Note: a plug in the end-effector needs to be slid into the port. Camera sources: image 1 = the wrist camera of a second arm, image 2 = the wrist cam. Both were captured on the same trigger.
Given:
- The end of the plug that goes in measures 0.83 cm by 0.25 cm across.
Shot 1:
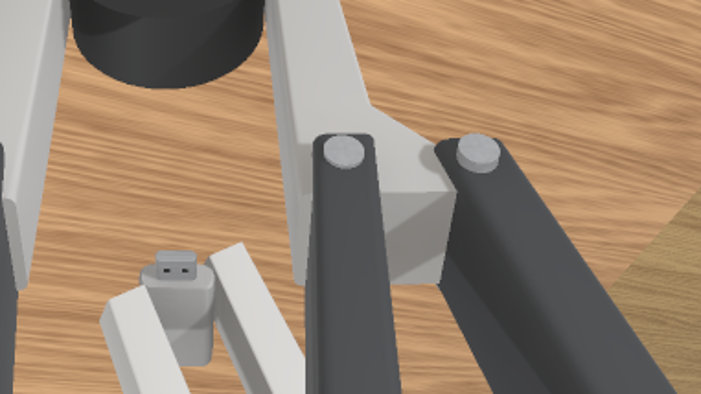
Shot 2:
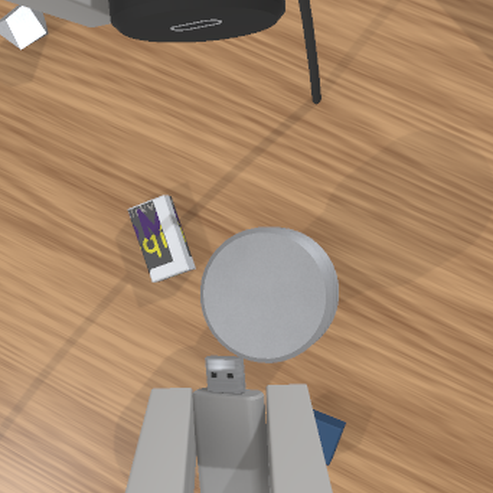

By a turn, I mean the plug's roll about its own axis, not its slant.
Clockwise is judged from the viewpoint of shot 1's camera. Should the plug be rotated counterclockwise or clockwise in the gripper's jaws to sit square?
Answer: Counterclockwise

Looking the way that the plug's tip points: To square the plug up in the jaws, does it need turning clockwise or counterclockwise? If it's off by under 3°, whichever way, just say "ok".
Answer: Clockwise
